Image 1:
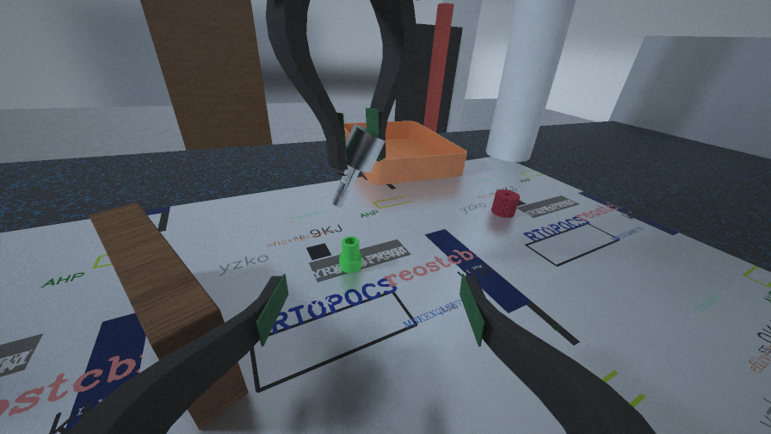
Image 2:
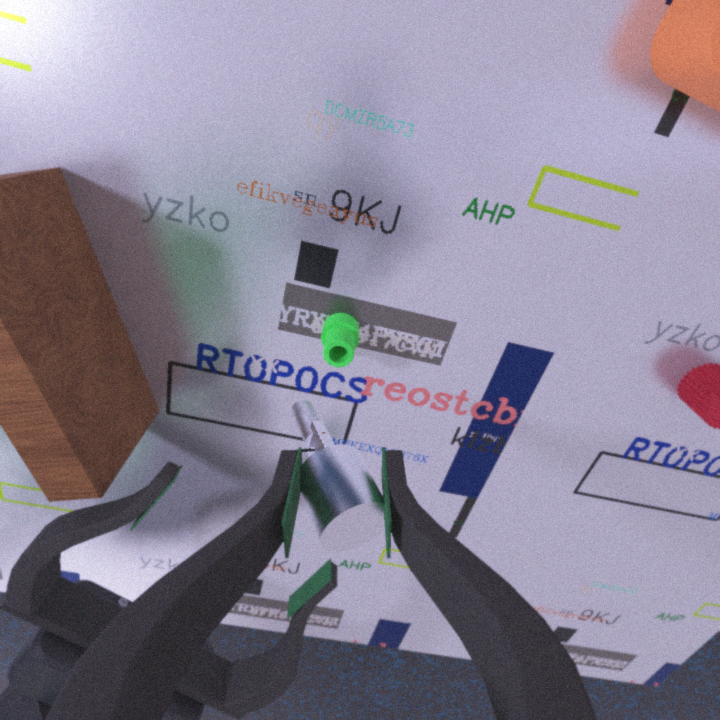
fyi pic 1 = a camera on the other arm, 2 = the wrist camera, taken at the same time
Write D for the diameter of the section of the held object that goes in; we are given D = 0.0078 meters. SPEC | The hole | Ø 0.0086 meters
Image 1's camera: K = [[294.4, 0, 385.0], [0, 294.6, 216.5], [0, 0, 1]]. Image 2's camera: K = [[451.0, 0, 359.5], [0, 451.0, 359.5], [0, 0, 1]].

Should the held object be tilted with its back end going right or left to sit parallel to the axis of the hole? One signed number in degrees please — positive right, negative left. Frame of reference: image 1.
-24.4
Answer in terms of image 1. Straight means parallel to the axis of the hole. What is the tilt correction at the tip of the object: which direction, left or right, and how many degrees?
Right, 24.4°
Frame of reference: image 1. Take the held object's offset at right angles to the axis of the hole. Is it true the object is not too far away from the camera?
Yes
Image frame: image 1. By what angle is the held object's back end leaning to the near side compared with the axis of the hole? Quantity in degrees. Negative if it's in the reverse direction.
-6.3
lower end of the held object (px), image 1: (336, 204)
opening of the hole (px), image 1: (350, 241)
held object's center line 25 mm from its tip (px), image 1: (352, 171)
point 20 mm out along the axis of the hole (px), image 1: (350, 218)
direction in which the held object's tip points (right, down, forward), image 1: [-0.44, 0.84, 0.33]
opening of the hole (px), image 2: (338, 354)
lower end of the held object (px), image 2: (301, 407)
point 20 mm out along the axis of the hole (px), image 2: (336, 378)
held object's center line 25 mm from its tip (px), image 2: (324, 457)
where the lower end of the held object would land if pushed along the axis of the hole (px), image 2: (311, 358)
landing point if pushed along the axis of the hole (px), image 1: (338, 248)
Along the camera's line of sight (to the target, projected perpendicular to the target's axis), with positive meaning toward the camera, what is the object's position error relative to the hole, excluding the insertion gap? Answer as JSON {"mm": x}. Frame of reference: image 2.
{"mm": -3.9}
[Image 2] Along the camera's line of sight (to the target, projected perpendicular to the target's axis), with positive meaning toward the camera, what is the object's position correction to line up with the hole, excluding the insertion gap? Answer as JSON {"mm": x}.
{"mm": 3.9}
